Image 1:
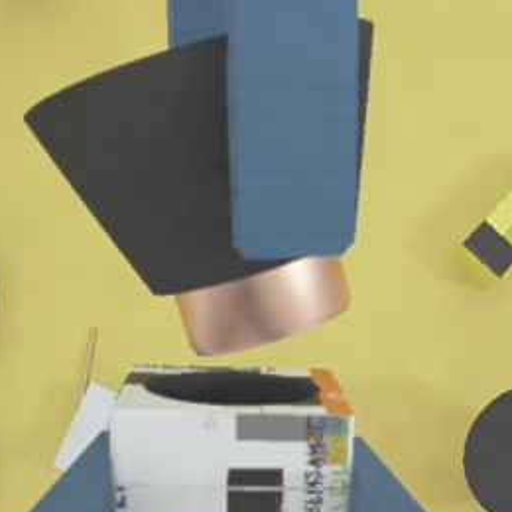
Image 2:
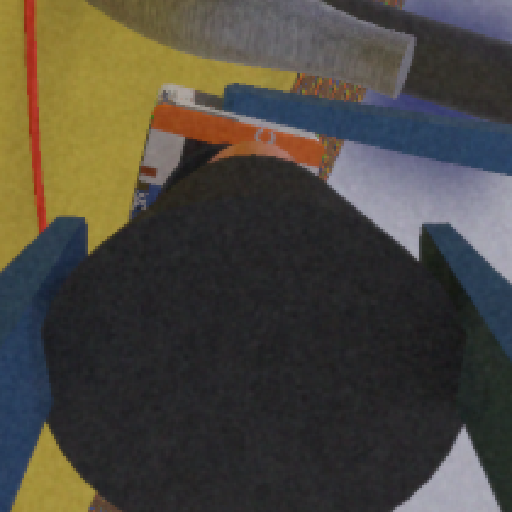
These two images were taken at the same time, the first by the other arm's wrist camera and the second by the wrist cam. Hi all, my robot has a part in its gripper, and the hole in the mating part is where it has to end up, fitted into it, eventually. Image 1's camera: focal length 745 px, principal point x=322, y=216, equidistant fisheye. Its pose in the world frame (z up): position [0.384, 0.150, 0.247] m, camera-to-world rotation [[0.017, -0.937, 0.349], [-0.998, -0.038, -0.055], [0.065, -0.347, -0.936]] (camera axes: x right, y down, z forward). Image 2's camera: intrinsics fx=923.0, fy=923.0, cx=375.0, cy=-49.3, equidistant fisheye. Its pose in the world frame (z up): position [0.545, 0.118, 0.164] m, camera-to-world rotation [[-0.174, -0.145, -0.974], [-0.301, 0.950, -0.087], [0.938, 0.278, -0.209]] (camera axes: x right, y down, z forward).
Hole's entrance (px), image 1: x=232, y=387
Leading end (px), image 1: x=273, y=328
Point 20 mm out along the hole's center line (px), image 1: x=235, y=269
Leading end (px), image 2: x=253, y=215
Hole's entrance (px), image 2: x=216, y=229
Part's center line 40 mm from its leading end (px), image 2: x=254, y=391
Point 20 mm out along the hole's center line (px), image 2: x=221, y=266
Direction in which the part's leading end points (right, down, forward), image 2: [-0.11, -0.27, 0.96]
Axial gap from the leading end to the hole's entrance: 11.1 mm
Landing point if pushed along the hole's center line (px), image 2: x=248, y=198
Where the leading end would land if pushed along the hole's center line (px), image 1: x=271, y=394
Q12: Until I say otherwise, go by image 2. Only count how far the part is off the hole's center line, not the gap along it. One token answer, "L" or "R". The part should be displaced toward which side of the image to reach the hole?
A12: L
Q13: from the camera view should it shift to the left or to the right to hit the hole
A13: to the left
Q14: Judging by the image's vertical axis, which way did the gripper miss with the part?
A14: Up
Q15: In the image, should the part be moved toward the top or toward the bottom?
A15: Bottom
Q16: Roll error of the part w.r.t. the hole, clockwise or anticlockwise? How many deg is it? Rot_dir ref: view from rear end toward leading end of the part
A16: Anticlockwise, 14°
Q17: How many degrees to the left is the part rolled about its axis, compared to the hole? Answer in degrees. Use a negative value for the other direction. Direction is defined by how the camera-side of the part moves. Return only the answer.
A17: 14
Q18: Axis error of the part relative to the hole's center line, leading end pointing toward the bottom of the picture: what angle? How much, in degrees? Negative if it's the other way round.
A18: -17
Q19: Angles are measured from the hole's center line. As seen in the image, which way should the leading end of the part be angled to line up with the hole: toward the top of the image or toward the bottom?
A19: bottom
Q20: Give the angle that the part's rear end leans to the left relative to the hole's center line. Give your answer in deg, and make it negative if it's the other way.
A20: 4
